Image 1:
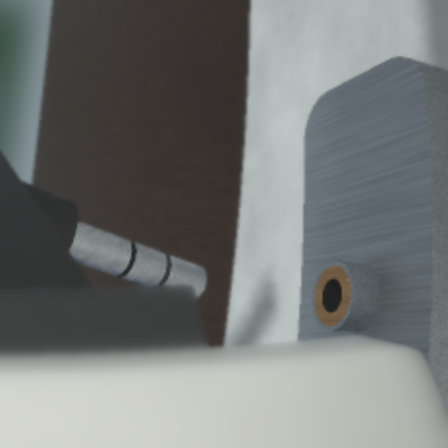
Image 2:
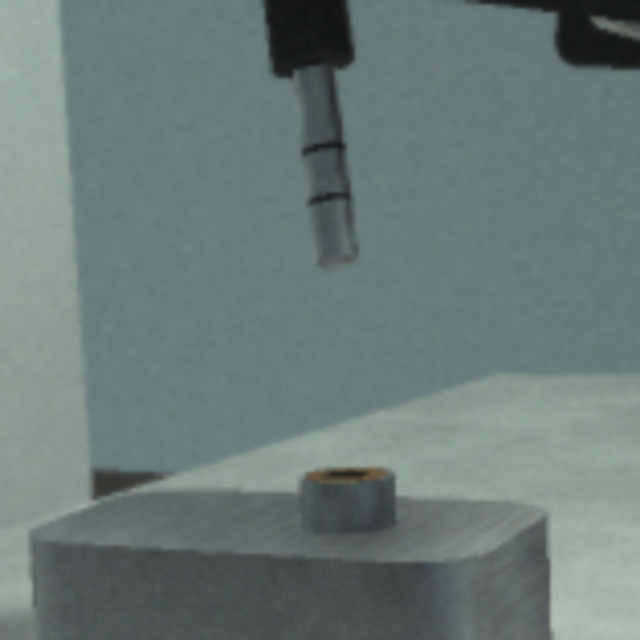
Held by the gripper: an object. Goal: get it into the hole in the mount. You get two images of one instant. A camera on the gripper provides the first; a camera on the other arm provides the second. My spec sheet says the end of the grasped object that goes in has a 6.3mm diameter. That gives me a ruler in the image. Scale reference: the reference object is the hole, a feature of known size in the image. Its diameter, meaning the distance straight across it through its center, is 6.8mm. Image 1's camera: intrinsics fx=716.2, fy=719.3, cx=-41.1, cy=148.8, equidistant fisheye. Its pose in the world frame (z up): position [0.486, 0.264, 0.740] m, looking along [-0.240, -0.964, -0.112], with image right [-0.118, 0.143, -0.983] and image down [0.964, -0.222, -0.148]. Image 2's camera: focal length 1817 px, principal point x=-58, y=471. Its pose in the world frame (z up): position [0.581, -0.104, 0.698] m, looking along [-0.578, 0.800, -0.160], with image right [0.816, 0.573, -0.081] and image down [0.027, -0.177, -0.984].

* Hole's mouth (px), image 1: x=332, y=295
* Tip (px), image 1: x=198, y=284
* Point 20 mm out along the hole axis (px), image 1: x=248, y=288
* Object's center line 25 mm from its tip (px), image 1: x=83, y=244
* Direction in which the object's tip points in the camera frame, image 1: [0.90, 0.35, 0.26]
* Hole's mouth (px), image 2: x=346, y=475
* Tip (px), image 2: x=337, y=265
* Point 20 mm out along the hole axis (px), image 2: x=340, y=340
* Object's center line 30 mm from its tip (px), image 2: x=313, y=65
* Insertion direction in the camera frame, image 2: [0.08, 0.98, 0.16]
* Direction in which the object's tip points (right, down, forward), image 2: [0.10, 0.99, -0.10]
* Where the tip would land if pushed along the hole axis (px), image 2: x=347, y=475
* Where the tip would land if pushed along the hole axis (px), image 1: x=332, y=296
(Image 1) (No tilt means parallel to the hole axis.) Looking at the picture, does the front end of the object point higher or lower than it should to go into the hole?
lower
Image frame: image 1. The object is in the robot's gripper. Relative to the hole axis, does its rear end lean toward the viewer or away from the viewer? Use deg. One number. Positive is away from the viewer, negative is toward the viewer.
-10.7
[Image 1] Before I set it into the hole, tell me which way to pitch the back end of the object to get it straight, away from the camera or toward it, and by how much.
Away from the camera by 10.7°
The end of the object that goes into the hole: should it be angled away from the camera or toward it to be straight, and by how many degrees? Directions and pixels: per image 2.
Away from the camera, 14.4°
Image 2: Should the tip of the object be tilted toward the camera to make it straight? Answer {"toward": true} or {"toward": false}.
{"toward": false}
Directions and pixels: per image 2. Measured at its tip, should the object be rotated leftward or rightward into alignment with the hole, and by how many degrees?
Leftward, 4.2°
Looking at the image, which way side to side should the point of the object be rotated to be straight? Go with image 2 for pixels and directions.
Left
